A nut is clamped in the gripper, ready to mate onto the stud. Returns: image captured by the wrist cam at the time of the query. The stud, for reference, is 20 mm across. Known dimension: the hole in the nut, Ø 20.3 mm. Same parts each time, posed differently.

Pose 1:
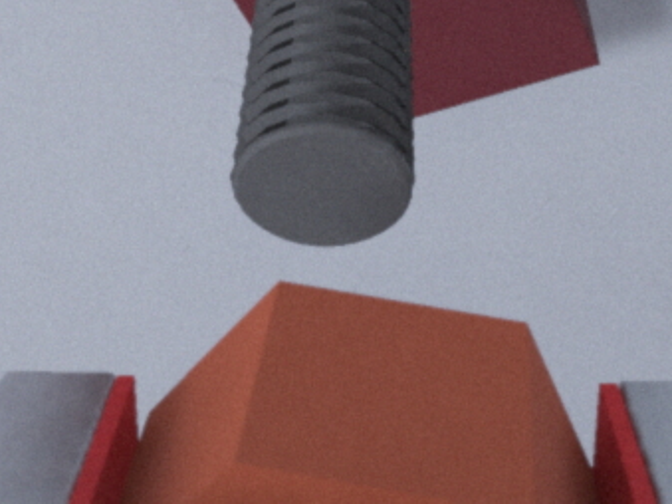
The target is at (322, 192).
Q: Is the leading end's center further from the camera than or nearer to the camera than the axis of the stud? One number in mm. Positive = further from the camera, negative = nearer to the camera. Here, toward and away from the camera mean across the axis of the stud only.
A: -6

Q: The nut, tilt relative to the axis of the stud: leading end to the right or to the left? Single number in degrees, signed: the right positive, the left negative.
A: 5
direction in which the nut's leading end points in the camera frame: [0.10, -0.46, 0.88]

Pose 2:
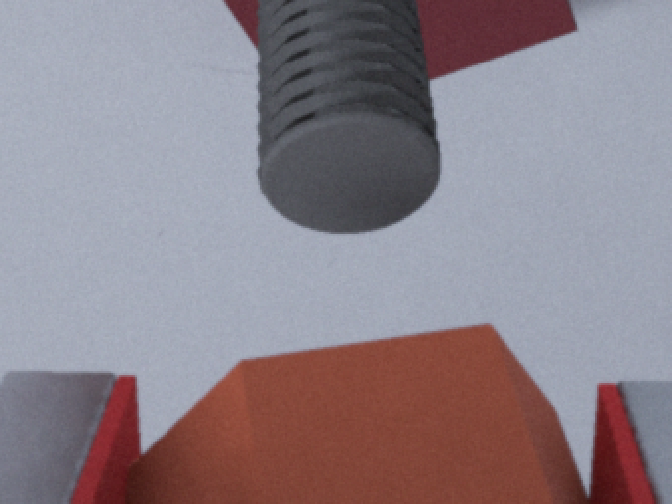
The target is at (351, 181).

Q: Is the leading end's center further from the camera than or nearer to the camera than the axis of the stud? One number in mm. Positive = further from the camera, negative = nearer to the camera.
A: -6

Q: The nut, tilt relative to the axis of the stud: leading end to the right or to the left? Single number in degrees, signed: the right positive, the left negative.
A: -9
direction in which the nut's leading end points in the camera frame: [-0.22, -0.70, 0.68]

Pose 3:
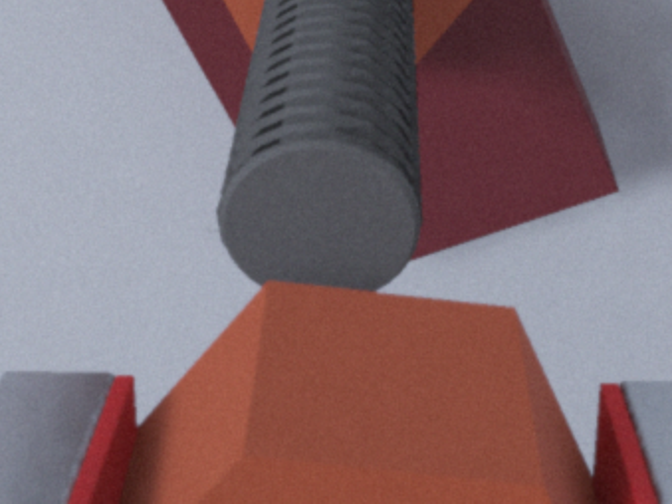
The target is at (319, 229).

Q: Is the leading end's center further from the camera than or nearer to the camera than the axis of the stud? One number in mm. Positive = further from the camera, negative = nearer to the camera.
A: 6

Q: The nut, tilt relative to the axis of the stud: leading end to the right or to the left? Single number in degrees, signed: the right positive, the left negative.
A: 0
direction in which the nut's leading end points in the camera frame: [0.02, -0.43, 0.90]

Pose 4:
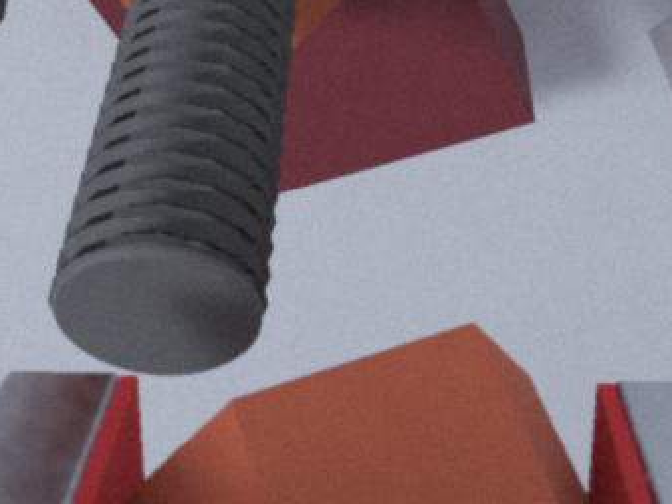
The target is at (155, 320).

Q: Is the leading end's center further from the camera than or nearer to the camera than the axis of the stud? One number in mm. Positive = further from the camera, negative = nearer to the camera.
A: -4

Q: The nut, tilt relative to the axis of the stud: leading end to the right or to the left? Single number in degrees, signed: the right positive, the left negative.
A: -24
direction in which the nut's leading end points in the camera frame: [-0.36, -0.74, 0.56]

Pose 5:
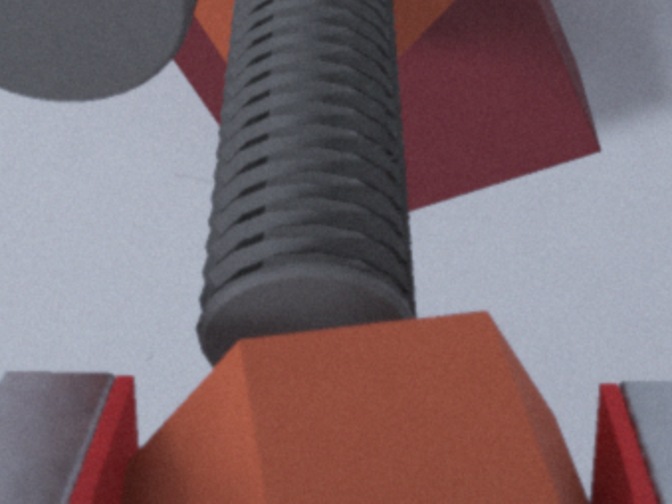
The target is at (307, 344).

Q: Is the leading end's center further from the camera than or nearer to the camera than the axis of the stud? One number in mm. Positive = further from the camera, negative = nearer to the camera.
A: -1

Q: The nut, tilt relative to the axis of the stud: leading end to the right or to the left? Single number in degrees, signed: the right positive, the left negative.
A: -12
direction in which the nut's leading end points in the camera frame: [-0.22, -0.62, 0.75]

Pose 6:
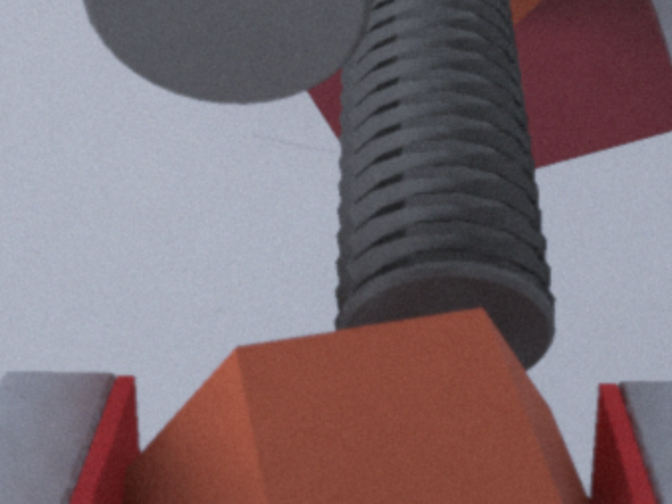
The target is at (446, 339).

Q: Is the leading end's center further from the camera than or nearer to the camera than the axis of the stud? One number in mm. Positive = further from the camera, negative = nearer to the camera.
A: -1

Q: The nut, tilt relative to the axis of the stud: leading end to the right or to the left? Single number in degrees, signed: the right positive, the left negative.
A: -15
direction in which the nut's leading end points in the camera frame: [-0.25, -0.63, 0.73]

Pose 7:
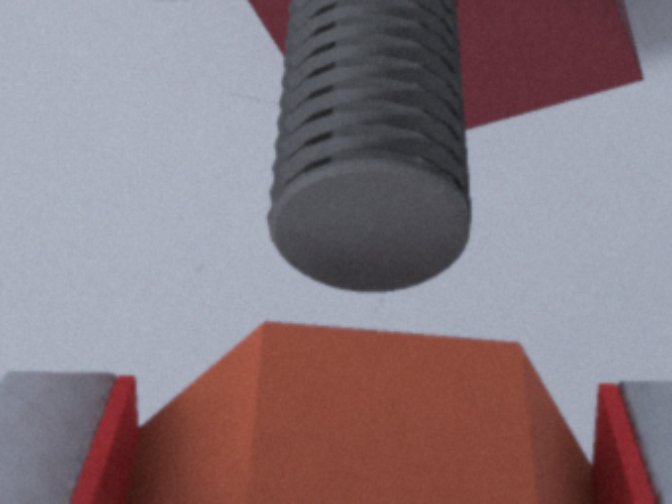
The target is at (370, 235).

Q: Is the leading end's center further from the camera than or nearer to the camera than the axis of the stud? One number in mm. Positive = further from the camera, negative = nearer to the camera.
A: 0

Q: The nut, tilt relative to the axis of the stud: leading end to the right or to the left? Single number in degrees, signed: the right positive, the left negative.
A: 0
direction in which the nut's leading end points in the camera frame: [0.02, -0.65, 0.76]

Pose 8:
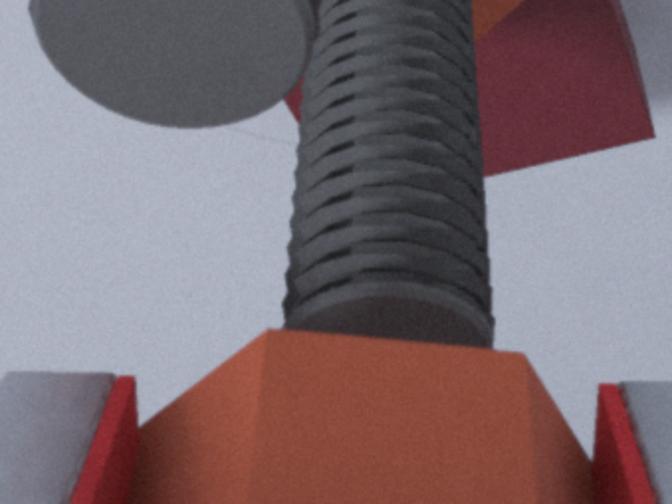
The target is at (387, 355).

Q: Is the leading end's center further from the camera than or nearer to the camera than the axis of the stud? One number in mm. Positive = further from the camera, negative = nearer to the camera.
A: -4

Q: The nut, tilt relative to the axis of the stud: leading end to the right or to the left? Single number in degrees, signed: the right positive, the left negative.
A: 1
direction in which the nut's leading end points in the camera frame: [0.04, -0.68, 0.73]
